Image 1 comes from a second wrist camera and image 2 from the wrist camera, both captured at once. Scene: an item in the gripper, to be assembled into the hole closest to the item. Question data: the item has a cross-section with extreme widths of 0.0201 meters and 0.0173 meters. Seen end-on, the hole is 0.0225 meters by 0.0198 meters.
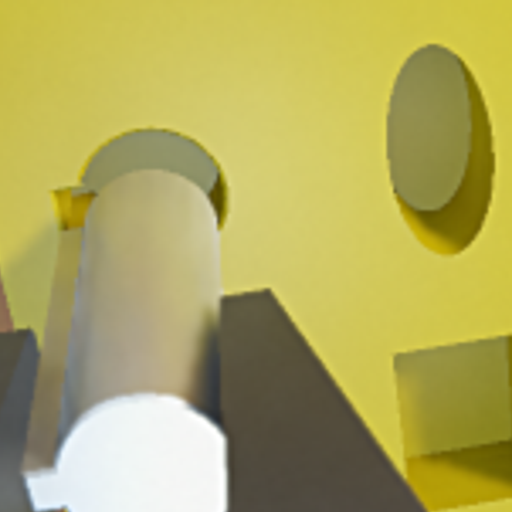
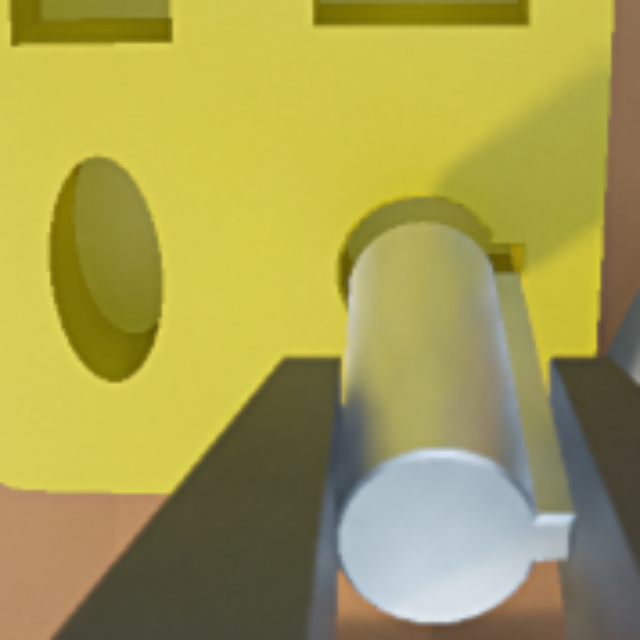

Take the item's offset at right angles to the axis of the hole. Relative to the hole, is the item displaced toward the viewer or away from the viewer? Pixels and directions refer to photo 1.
Away from the viewer
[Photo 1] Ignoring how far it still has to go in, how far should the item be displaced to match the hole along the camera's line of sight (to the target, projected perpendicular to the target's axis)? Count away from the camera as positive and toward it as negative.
-1.0 mm
